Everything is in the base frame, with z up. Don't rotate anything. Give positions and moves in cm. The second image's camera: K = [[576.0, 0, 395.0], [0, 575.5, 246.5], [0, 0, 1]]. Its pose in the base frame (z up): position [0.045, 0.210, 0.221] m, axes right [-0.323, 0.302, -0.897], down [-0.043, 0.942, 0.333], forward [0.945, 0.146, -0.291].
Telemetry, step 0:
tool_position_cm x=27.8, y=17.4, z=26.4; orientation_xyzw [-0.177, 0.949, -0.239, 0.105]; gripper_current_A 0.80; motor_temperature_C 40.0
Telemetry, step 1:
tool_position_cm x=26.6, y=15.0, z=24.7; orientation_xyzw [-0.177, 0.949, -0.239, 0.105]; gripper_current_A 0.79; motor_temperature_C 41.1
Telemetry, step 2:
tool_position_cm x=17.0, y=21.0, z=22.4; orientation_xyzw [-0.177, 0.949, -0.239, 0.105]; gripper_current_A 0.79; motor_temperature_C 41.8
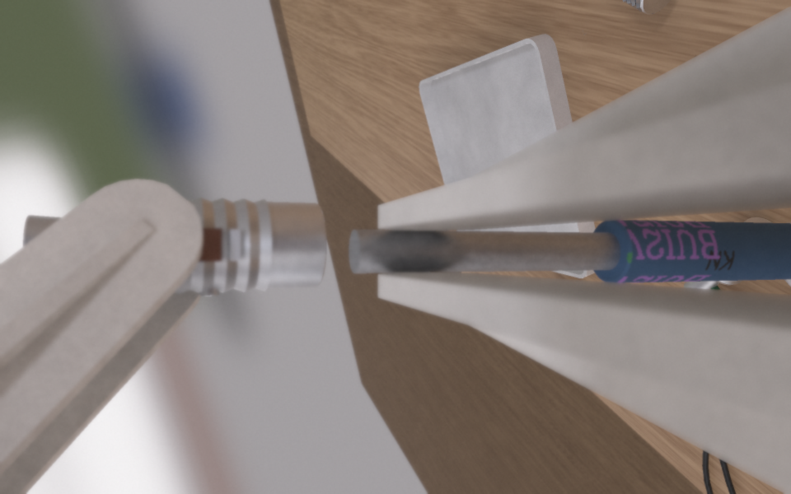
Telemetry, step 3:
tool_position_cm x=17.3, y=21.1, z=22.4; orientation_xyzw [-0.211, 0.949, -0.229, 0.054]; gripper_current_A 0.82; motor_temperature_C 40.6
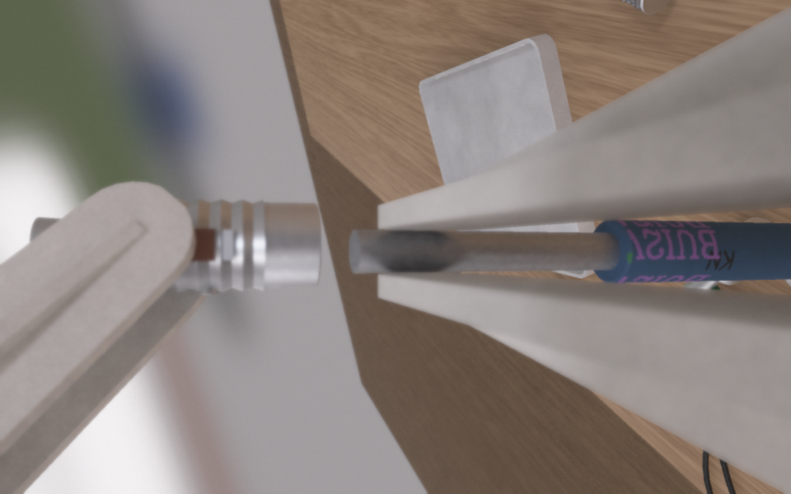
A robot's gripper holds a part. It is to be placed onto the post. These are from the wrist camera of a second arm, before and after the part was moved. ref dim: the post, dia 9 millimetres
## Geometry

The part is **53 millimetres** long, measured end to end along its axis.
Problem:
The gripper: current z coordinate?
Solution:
22.4 cm
